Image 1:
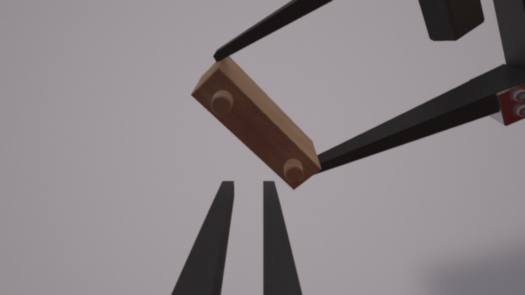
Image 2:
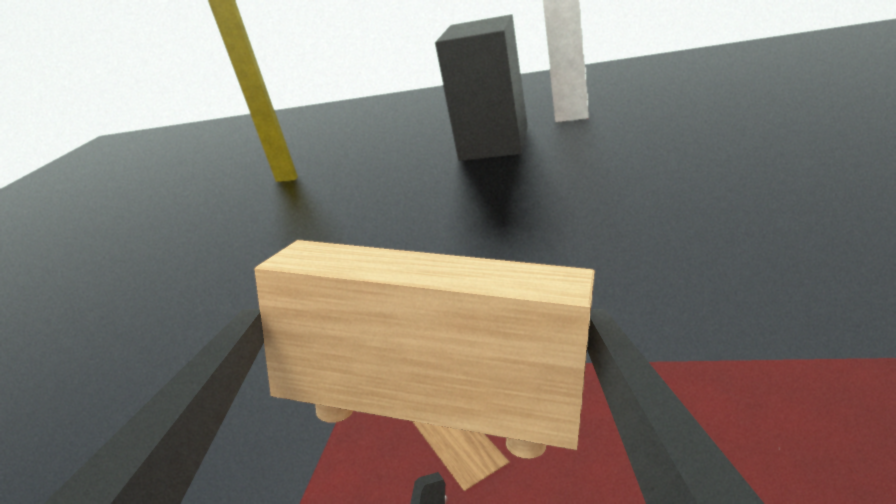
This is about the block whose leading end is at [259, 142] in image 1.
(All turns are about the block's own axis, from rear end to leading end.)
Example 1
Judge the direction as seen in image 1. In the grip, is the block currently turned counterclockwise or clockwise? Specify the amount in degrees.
Counterclockwise, 16 deg
